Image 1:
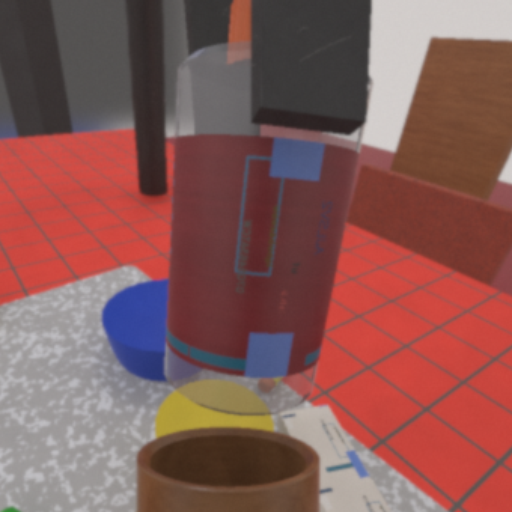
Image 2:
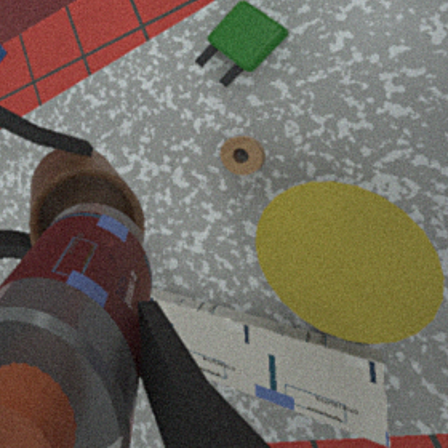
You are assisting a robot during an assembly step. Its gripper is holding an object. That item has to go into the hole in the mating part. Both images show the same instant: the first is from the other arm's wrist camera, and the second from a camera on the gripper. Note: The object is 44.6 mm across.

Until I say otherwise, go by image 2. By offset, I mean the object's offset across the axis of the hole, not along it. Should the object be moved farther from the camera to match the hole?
No
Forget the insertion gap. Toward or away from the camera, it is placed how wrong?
Too far away from the camera
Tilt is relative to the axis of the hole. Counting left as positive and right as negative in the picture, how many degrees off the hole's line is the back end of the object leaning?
19°
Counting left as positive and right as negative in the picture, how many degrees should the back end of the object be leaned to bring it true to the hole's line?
-19°
